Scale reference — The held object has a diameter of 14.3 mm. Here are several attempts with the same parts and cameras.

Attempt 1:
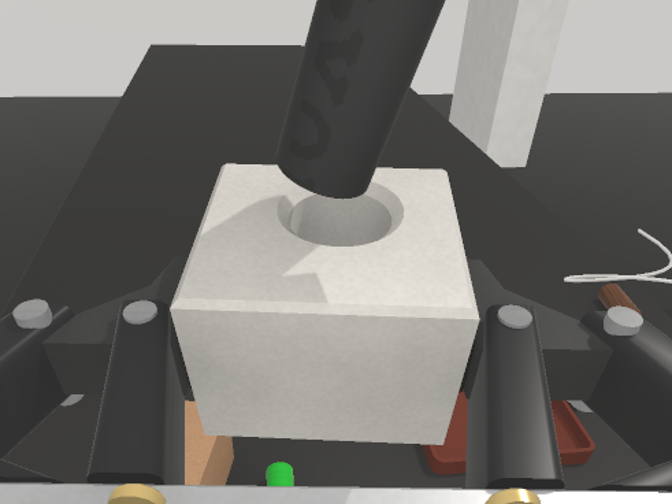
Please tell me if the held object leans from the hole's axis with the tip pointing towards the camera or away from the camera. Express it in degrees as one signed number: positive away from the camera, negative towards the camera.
-1.1

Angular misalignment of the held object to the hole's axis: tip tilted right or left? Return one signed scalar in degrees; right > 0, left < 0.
-17.4
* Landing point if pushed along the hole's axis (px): (321, 204)

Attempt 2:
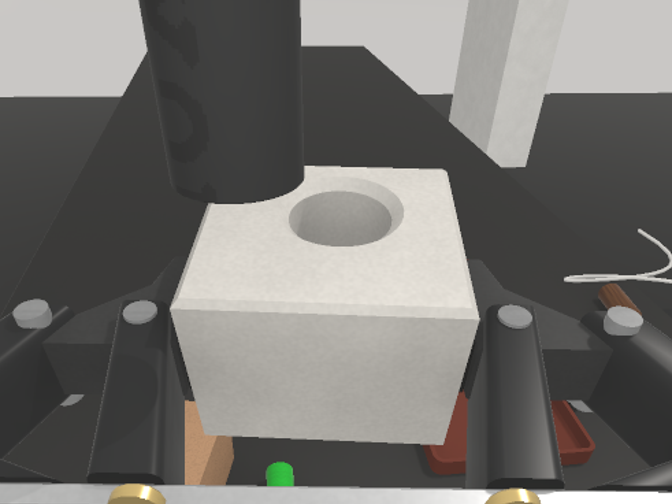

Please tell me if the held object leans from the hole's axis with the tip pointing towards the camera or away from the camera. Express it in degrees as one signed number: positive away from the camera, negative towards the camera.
-9.3
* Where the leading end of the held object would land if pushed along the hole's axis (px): (252, 287)

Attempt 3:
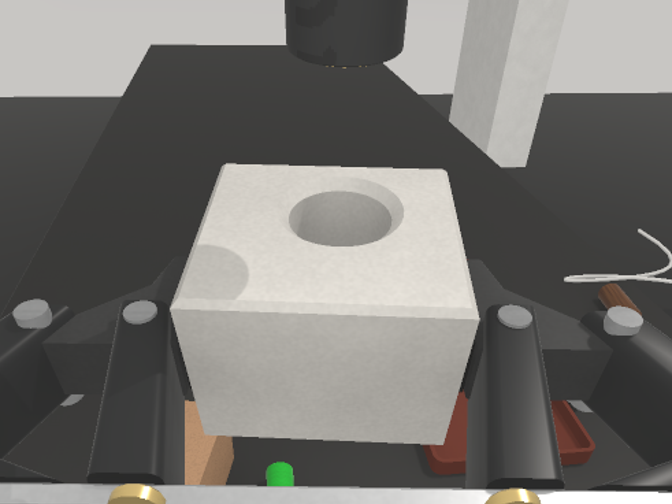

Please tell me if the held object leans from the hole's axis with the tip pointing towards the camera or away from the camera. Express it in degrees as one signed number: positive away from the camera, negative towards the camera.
0.0

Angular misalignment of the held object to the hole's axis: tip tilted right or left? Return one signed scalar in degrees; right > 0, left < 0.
0.0
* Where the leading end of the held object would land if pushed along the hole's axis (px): (340, 208)

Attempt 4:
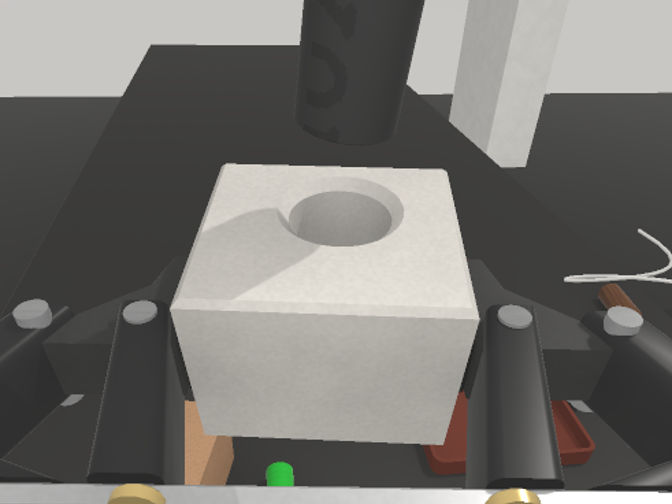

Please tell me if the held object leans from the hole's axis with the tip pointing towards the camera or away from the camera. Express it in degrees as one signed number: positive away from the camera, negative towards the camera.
-2.5

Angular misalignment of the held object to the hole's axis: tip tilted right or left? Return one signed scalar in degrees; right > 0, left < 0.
-7.0
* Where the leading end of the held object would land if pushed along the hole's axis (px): (342, 202)

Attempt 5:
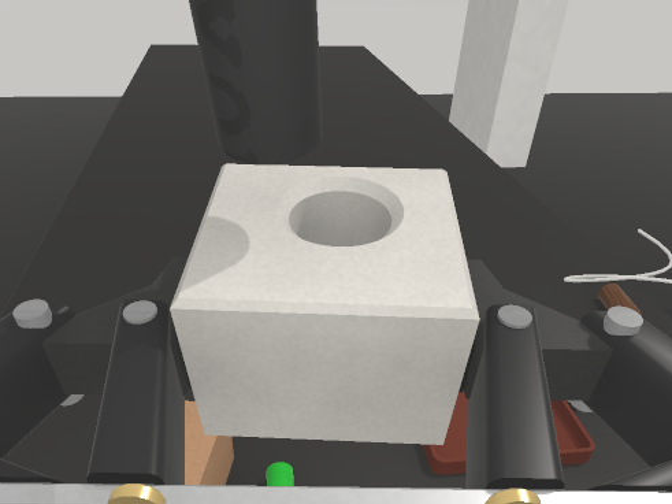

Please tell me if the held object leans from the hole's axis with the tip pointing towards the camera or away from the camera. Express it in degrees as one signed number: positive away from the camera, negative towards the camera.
4.1

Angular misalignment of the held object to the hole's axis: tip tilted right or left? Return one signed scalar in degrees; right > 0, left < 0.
2.6
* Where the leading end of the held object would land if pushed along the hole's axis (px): (276, 210)

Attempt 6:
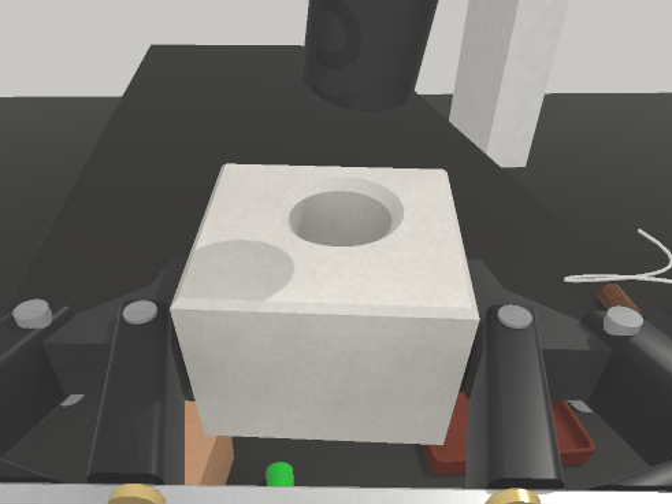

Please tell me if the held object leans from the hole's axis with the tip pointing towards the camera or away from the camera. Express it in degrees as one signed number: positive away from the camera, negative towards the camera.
4.3

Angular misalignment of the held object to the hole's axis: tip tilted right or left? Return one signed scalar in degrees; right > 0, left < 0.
-7.8
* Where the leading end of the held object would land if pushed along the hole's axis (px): (351, 213)

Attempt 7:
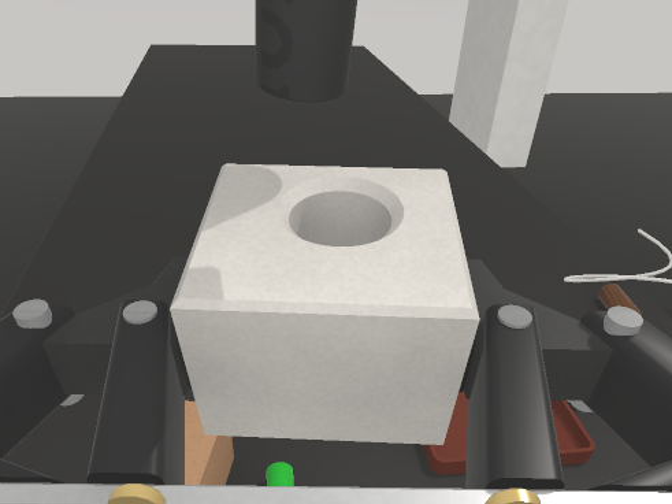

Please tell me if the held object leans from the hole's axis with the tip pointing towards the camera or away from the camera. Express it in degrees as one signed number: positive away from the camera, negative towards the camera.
-1.3

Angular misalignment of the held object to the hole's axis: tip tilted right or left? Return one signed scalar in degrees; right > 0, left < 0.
-5.3
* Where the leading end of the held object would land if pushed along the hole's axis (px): (303, 160)

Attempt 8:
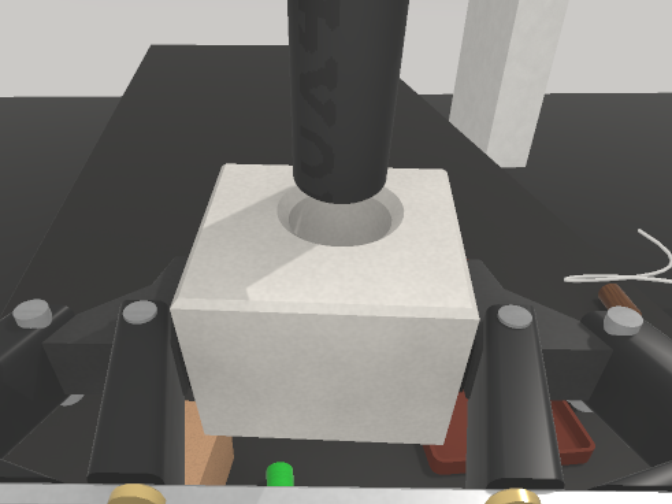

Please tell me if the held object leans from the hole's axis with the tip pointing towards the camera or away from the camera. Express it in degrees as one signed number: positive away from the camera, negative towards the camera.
6.5

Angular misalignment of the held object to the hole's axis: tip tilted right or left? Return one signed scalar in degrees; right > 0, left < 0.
-1.1
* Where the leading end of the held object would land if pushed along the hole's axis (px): (339, 195)
